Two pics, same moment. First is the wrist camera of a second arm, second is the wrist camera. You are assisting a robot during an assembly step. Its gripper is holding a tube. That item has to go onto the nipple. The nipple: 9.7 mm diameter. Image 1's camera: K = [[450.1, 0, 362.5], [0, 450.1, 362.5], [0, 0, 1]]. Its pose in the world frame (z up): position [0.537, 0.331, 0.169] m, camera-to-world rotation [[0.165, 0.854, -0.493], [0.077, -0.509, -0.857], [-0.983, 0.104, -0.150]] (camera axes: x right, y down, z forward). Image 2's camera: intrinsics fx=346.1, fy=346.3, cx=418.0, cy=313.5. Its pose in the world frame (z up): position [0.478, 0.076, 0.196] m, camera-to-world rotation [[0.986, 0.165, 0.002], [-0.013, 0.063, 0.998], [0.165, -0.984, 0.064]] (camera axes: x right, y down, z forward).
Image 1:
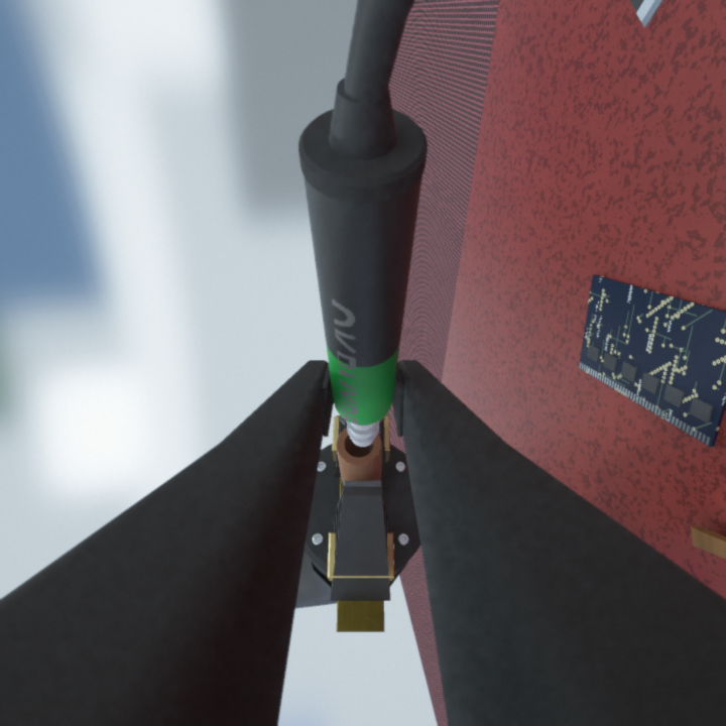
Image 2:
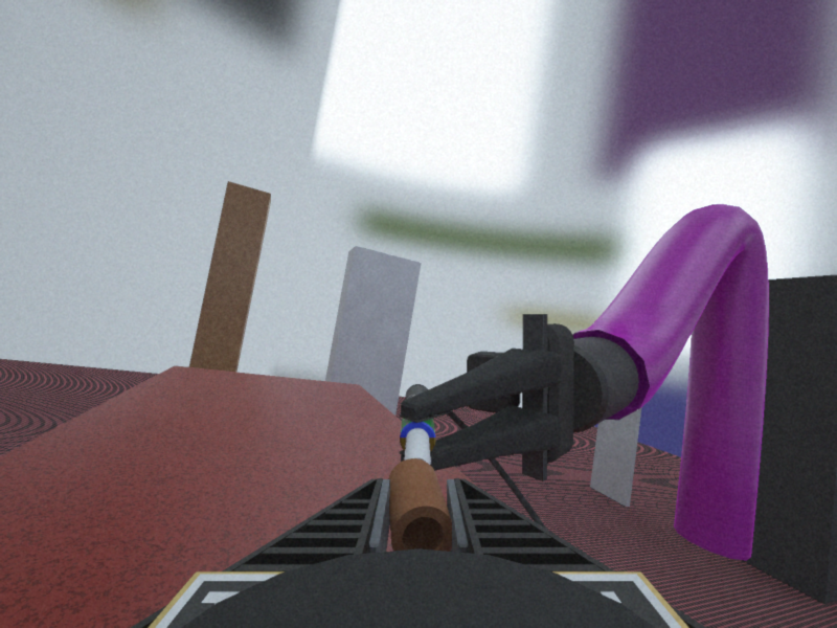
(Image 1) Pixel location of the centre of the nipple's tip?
(363, 435)

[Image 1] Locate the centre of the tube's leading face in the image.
(359, 443)

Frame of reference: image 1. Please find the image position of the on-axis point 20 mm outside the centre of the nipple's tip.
(363, 455)

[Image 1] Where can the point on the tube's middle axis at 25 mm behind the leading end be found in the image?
(361, 473)

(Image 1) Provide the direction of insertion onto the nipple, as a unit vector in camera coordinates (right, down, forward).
[0.00, -0.50, -0.87]

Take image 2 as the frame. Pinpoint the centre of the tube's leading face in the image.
(412, 482)

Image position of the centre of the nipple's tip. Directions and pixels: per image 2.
(417, 468)

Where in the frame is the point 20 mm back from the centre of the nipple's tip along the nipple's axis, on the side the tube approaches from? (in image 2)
(417, 500)

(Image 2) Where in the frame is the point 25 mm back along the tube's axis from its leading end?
(423, 536)

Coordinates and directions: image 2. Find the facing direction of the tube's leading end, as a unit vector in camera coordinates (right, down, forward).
[-0.12, -0.04, 0.99]

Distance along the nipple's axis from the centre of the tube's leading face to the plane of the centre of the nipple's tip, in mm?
12 mm

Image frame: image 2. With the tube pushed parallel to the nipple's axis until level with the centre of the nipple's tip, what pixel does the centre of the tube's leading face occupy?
(413, 464)

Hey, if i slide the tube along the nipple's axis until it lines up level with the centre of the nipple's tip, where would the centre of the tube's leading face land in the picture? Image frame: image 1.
(358, 430)

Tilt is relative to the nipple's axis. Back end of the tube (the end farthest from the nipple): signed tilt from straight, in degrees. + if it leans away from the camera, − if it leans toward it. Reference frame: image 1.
-7°

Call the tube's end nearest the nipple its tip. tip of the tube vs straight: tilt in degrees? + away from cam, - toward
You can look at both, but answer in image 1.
+7°

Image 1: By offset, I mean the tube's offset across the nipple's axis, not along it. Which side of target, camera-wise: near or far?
Far.

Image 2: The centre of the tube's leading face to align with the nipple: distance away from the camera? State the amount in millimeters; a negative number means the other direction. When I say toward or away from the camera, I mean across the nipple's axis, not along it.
1

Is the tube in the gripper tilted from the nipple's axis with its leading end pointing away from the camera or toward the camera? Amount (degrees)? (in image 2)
Toward, 1°
